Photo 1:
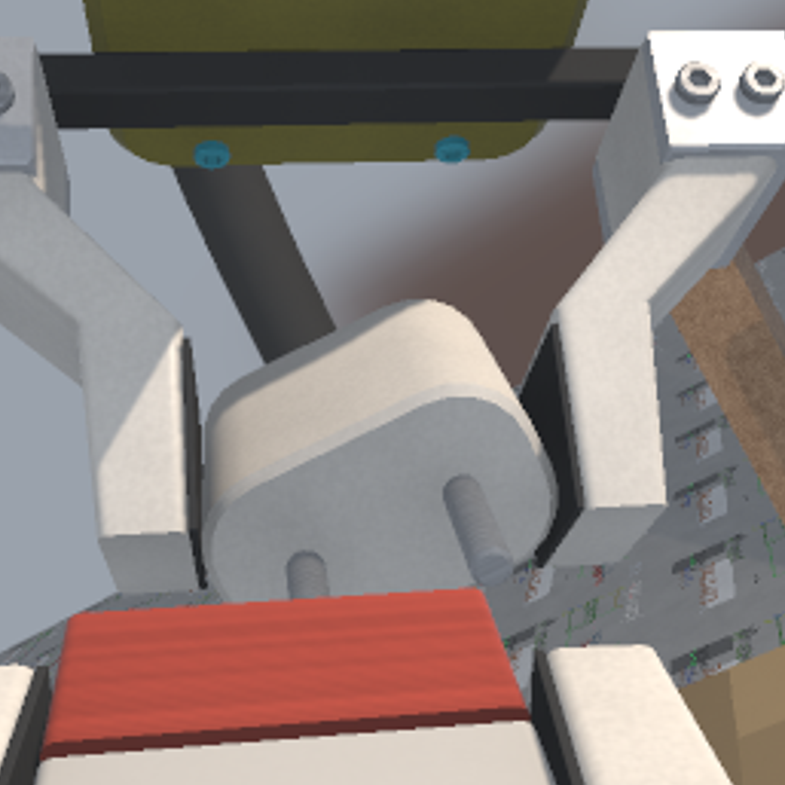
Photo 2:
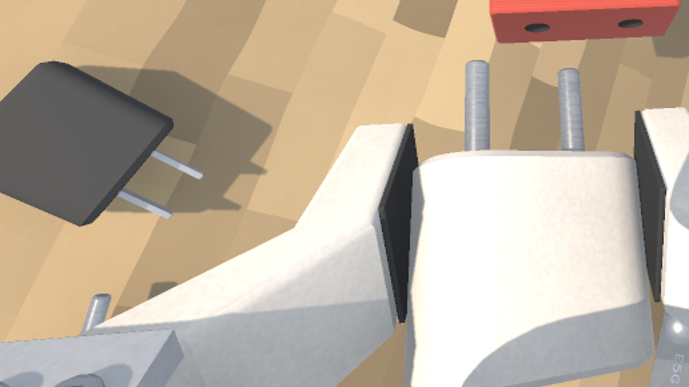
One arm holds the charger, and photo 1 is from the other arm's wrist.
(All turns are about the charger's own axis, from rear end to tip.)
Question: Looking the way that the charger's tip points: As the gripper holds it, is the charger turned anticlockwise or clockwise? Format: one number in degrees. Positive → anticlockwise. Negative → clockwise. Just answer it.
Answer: -25

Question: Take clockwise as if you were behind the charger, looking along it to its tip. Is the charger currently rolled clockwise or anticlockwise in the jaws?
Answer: clockwise
